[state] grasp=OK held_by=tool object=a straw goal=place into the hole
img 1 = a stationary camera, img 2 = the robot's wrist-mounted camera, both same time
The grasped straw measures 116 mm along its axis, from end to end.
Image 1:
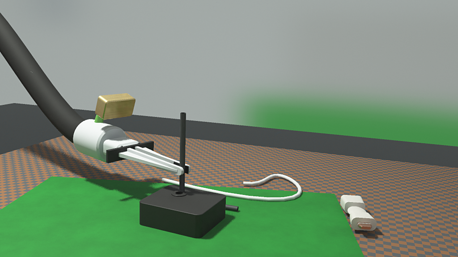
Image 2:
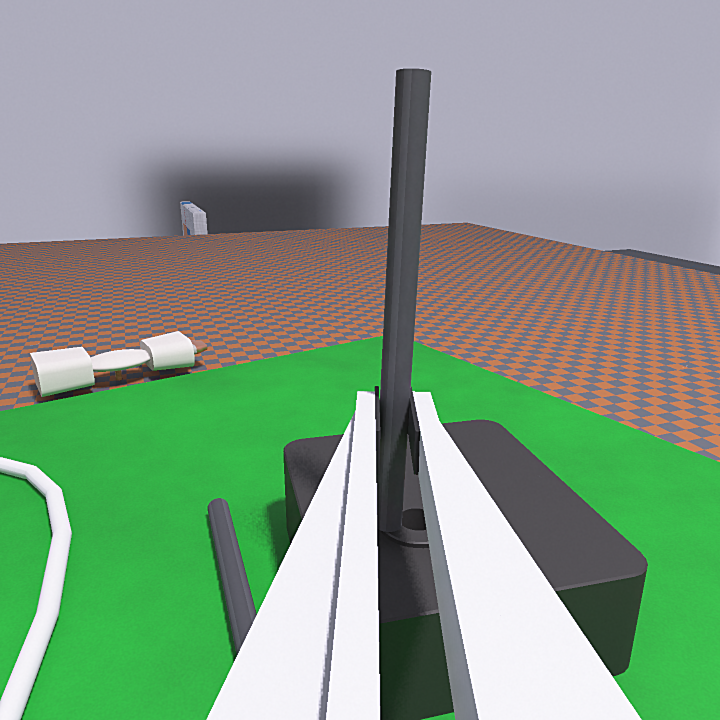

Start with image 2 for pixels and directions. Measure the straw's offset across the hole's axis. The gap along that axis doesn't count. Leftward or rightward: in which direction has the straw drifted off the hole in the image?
Leftward
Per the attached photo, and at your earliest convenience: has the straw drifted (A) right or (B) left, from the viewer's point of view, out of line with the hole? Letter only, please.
B
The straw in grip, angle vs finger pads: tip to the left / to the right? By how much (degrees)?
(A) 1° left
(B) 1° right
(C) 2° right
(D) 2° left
D
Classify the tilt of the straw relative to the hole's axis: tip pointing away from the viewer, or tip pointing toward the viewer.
Toward
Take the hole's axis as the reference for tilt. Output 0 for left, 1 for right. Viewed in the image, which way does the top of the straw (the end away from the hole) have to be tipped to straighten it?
0
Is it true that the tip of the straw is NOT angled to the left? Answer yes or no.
no
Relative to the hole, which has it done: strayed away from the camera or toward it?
toward
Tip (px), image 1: [181, 190]
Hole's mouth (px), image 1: [179, 192]
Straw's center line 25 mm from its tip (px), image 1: [182, 174]
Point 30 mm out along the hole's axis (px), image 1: [179, 173]
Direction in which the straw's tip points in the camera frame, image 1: [-0.04, 0.97, 0.25]
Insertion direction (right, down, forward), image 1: [-0.04, 0.98, 0.20]
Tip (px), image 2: [387, 523]
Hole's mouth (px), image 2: [417, 519]
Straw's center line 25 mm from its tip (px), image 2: [392, 442]
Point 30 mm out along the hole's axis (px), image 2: [420, 423]
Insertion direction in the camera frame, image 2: [0.00, 0.95, 0.33]
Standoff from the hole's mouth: 0.3 mm
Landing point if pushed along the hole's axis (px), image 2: [387, 524]
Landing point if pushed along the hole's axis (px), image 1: [181, 191]
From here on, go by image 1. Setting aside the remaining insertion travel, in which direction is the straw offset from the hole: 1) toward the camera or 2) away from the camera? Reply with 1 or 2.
2
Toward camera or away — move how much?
8.2 mm toward the camera.
